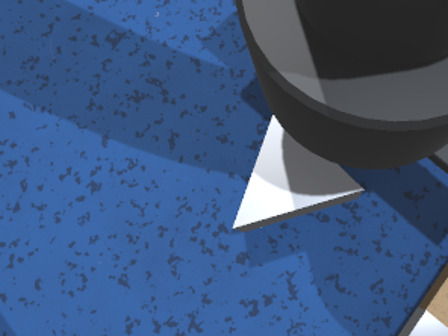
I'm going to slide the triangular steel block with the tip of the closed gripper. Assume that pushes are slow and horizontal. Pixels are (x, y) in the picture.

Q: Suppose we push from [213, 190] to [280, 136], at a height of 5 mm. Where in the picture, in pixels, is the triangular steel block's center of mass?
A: [293, 178]

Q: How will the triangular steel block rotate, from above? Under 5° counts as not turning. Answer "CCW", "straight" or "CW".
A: CW
